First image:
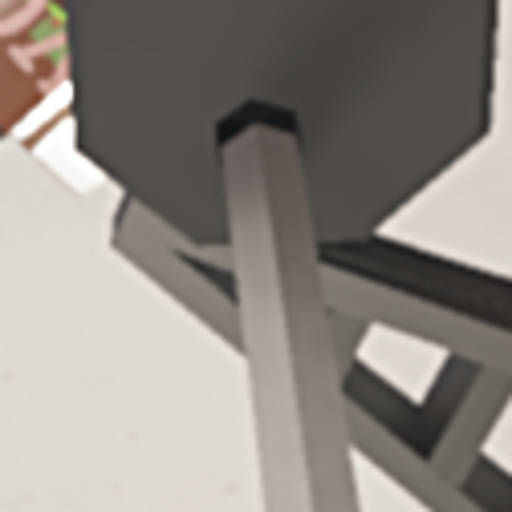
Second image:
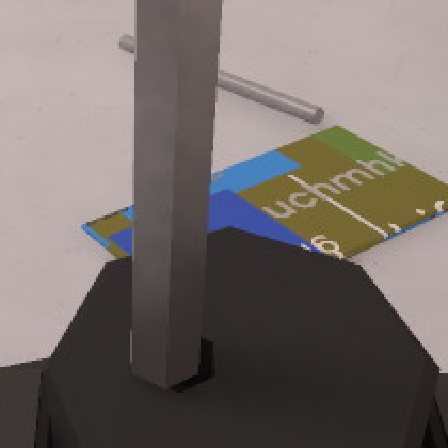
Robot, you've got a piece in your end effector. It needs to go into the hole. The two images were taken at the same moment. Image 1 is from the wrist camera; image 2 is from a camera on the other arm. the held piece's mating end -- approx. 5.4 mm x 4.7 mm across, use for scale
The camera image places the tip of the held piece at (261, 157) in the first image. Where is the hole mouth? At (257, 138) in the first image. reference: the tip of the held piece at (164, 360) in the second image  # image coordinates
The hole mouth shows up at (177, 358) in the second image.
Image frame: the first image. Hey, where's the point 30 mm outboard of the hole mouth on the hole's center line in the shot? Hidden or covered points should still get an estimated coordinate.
(301, 438)

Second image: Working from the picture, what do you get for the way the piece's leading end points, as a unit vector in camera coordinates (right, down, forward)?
[0.01, 0.80, 0.60]

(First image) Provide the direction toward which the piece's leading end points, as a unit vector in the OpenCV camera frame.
[-0.02, -0.55, 0.84]

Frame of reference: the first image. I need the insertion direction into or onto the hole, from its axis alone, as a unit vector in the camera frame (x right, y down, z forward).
[-0.02, -0.55, 0.84]

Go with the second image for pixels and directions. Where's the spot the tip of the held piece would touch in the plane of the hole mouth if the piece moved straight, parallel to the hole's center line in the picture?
(164, 365)

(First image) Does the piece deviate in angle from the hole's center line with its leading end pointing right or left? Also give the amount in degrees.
0 deg

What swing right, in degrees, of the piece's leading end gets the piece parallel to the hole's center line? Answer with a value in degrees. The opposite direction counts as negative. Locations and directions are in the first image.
0

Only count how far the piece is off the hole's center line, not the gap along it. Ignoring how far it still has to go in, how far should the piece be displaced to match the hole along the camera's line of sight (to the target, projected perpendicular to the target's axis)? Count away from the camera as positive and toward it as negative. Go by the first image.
-1.2 mm

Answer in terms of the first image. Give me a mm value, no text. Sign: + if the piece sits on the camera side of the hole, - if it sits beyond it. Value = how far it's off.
-1.2

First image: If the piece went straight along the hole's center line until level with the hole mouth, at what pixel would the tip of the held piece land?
(260, 153)

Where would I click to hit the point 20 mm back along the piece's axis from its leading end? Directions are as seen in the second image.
(172, 149)

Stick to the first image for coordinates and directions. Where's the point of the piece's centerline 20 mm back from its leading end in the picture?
(288, 346)
